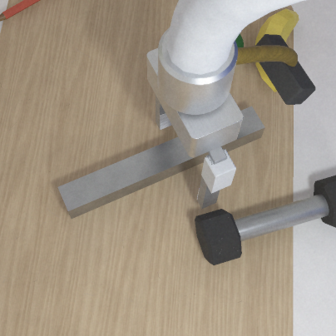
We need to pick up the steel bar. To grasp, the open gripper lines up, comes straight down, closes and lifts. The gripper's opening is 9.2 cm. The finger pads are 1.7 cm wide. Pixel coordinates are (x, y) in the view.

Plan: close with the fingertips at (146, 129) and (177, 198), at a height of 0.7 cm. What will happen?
It's held firmly, and lifts cleanly.
